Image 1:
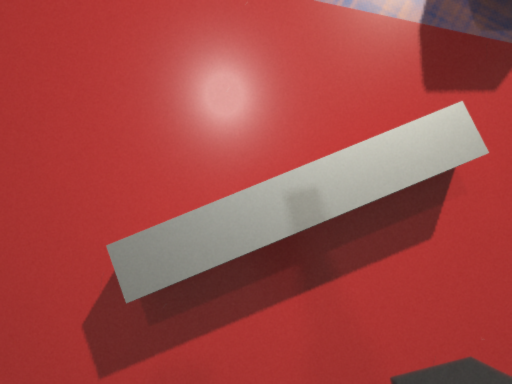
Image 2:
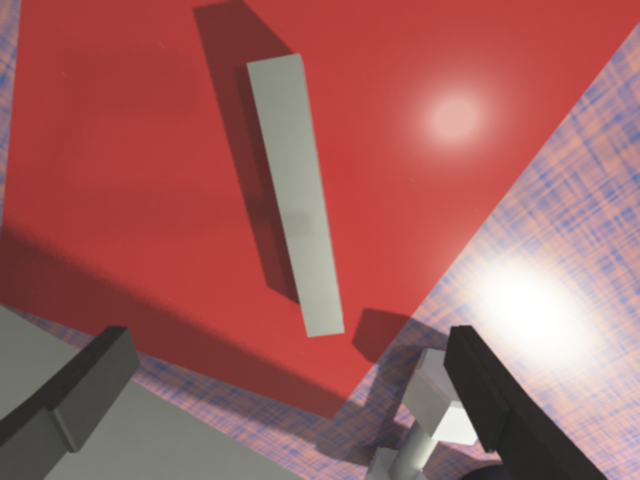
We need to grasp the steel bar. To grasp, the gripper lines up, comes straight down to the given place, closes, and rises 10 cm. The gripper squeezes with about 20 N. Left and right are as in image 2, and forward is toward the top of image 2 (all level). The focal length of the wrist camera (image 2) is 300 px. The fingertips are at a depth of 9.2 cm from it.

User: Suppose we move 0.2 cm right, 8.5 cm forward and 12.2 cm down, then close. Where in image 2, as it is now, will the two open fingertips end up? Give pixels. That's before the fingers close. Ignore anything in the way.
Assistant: [223, 73] and [392, 71]

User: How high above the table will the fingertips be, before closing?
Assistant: 1.8 cm

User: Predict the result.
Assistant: It swings in the fingers, since they grip too far from its center of mass.

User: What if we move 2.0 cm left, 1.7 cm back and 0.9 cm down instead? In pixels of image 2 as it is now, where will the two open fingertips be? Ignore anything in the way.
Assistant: [106, 364] and [372, 364]

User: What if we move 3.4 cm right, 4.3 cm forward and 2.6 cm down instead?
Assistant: [253, 188] and [544, 186]

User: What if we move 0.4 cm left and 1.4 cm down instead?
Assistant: [147, 316] and [418, 315]

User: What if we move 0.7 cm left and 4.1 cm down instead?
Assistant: [173, 277] and [394, 276]

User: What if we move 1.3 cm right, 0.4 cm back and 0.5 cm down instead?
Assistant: [187, 344] and [480, 344]

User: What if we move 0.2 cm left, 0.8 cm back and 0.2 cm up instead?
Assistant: [132, 369] and [436, 369]

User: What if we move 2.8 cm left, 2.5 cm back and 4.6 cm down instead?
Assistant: [144, 317] and [342, 316]
